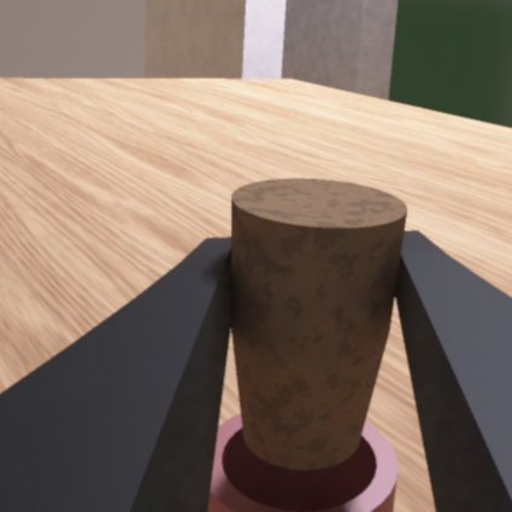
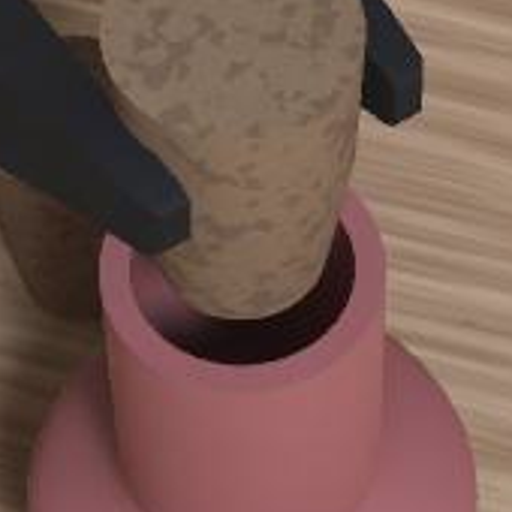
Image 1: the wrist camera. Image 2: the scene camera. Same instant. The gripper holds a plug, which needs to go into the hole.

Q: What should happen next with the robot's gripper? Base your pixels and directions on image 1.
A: It's lined up and straight, so guide it straight in.
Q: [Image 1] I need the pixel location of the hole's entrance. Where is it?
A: (300, 457)
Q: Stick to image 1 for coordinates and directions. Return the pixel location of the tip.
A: (302, 432)
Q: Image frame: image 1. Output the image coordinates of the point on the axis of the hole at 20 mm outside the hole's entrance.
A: (309, 337)
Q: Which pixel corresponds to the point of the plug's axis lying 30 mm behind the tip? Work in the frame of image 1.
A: (316, 245)
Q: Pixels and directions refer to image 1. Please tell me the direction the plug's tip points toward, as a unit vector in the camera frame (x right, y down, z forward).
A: [-0.08, 0.97, 0.21]
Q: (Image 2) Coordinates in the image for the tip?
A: (241, 245)
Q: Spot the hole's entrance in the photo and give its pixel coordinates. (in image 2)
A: (242, 266)
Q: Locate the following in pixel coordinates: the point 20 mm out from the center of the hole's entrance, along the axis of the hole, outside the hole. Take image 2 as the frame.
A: (237, 156)
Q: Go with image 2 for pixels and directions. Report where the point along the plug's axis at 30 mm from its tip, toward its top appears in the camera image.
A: (234, 71)
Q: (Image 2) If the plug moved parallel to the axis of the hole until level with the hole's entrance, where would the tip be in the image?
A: (242, 267)
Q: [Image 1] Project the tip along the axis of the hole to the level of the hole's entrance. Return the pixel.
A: (300, 456)
